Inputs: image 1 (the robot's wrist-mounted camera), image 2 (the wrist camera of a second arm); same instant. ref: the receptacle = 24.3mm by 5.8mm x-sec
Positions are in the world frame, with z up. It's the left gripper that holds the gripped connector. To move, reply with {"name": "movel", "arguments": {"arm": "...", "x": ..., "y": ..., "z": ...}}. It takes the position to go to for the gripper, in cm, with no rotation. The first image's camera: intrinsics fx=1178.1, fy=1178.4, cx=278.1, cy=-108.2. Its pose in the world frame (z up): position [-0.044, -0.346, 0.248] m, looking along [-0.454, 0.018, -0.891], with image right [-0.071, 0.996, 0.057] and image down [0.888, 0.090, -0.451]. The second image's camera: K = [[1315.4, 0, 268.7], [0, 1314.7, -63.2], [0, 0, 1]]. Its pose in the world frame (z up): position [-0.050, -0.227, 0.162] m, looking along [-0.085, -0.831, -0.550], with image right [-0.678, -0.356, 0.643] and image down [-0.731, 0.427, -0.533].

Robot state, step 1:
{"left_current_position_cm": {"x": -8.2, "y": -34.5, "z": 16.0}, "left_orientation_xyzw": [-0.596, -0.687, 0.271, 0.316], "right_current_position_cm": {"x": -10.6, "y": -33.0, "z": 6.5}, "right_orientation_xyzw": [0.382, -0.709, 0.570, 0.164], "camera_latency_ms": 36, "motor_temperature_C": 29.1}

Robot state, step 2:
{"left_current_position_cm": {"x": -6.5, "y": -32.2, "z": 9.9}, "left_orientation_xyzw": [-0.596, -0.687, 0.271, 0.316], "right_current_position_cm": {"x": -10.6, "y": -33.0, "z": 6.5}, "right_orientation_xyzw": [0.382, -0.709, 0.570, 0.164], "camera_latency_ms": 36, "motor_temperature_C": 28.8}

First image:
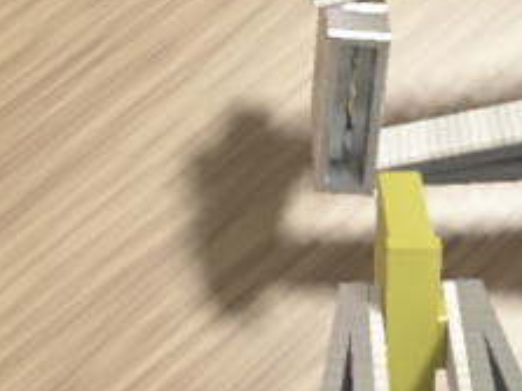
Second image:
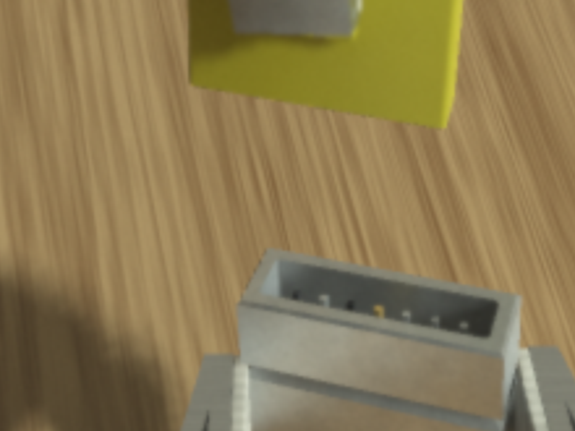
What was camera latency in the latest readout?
36 ms

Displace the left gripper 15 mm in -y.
{"name": "movel", "arguments": {"arm": "left", "x": -6.5, "y": -33.7, "z": 9.9}}

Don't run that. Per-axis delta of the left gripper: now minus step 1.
{"x": 1.7, "y": 2.3, "z": -6.1}
